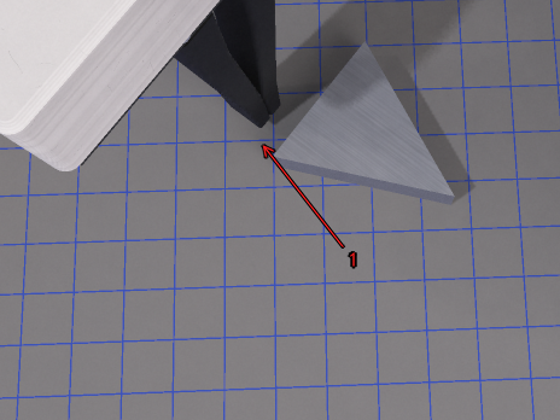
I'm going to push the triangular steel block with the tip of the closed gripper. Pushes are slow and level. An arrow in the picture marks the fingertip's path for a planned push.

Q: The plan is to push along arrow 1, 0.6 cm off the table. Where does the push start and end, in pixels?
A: From (342, 246) to (263, 146)

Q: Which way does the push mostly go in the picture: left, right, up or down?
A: up

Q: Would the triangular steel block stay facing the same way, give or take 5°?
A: No.
